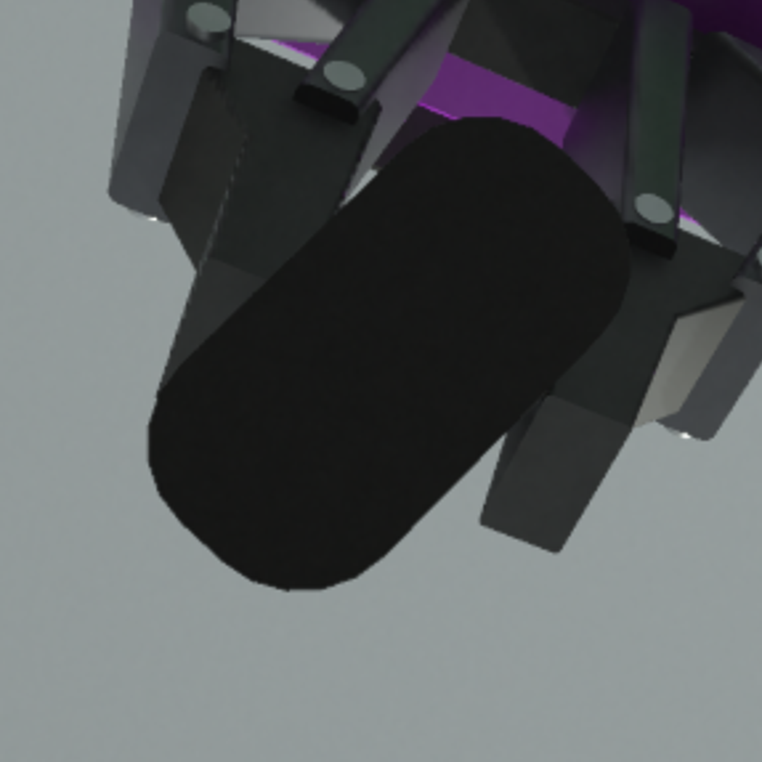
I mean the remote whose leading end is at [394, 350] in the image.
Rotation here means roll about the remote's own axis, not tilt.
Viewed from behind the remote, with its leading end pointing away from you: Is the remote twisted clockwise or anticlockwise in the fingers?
Anticlockwise
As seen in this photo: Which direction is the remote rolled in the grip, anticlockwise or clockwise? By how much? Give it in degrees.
Clockwise, 22°
